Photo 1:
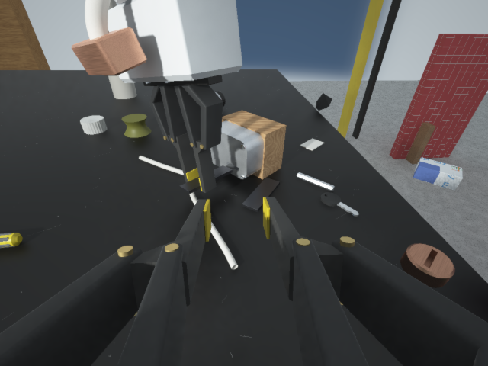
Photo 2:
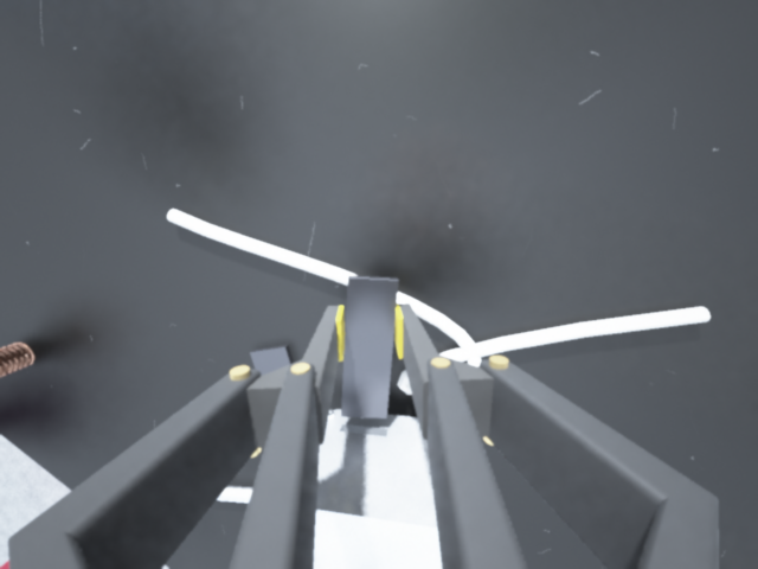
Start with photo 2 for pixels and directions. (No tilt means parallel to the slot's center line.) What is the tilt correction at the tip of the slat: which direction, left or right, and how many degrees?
Right, 3°
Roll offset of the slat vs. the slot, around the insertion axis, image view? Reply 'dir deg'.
ccw 10
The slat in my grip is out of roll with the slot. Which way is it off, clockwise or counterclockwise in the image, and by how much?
Counterclockwise, by 10°.
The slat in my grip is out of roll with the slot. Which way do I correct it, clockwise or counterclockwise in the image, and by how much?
Clockwise, by 10°.
